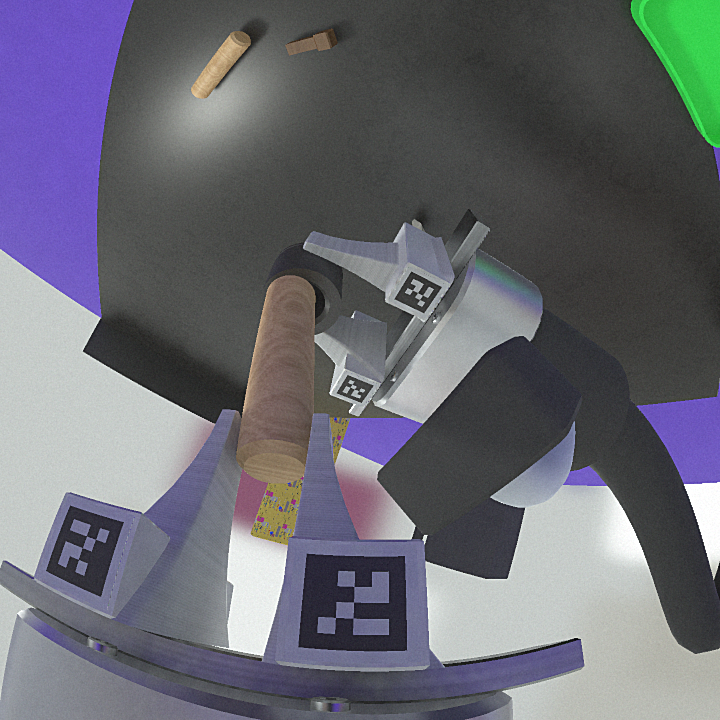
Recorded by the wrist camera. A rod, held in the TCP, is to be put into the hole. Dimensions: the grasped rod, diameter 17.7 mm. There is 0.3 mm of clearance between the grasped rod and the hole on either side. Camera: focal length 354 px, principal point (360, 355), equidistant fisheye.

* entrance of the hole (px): (300, 304)
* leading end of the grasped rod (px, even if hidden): (291, 293)
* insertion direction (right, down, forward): [-0.02, -0.66, 0.75]
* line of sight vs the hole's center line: 34°
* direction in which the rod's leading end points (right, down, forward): [-0.09, -0.67, 0.74]
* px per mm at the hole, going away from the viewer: 2.2
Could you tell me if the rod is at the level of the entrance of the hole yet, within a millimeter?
yes
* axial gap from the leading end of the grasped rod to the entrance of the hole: 0.7 mm
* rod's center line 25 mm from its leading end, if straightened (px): (280, 336)
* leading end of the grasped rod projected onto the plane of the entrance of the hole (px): (291, 292)
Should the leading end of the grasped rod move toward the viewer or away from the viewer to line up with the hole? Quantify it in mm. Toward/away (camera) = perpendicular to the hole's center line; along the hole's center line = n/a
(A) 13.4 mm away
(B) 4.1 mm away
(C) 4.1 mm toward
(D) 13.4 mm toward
B
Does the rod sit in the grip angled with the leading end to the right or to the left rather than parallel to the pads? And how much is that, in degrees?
left, 7°
